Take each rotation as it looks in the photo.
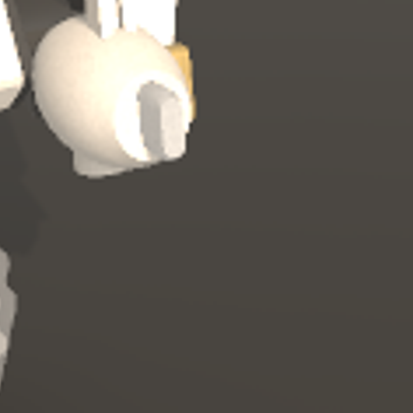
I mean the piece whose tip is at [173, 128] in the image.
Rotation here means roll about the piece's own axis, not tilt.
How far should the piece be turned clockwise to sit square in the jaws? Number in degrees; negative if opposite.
0
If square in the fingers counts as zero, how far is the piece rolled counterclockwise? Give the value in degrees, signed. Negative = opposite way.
0
